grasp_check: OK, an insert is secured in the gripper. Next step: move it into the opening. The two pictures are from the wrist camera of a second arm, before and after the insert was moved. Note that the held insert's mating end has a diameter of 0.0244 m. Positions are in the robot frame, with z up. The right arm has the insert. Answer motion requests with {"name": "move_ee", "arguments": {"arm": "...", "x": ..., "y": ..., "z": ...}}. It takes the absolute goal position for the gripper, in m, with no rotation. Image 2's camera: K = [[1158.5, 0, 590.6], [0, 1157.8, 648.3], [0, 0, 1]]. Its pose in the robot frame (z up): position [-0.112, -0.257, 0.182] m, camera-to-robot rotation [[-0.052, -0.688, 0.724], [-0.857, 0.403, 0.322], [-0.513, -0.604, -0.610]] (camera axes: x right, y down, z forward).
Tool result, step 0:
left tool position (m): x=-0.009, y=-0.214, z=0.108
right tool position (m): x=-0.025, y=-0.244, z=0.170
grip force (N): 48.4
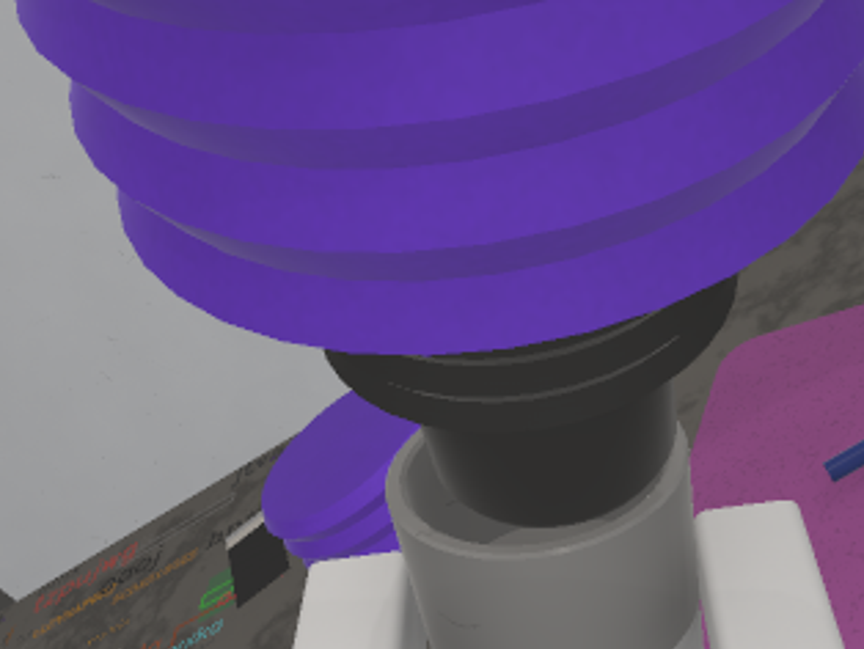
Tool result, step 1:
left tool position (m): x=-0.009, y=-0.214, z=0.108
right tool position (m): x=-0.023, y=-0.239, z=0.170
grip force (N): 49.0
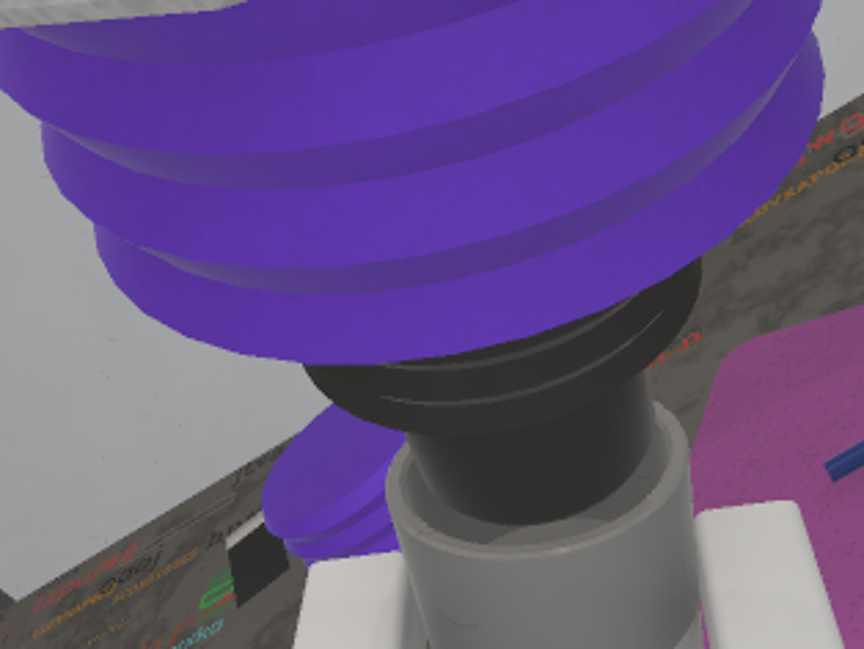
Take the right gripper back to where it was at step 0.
{"name": "move_ee", "arguments": {"arm": "right", "x": -0.025, "y": -0.244, "z": 0.170}}
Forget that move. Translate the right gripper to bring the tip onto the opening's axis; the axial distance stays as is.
{"name": "move_ee", "arguments": {"arm": "right", "x": -0.021, "y": -0.238, "z": 0.170}}
